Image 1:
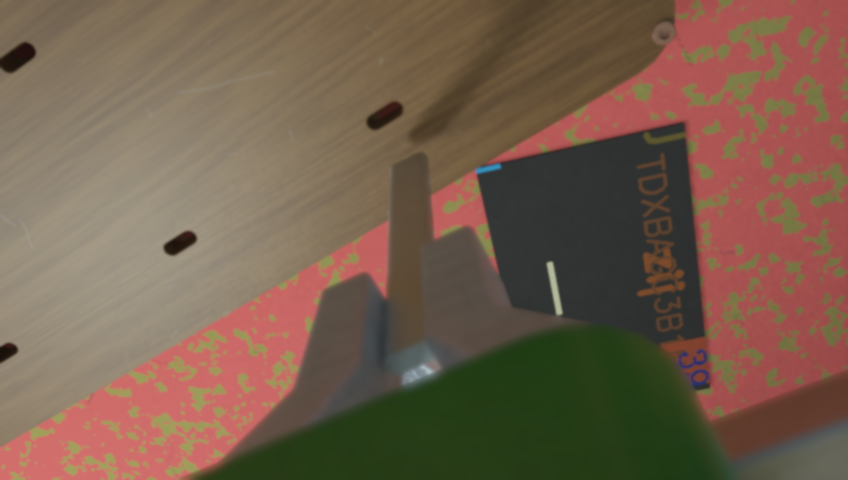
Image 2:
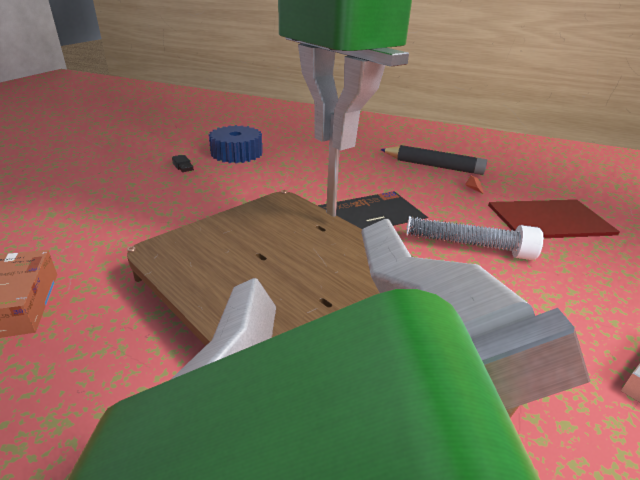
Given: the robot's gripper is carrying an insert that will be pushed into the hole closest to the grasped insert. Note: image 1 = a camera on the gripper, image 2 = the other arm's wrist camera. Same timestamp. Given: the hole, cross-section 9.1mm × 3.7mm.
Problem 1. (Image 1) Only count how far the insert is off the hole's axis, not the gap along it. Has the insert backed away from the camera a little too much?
Yes
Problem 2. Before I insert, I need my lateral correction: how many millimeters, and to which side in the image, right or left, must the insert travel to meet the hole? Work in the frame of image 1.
5.8 mm, left
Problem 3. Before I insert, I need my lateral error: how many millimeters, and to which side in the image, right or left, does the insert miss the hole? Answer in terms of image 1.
5.8 mm, right
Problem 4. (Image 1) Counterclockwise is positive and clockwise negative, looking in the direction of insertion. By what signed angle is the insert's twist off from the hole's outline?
-6°
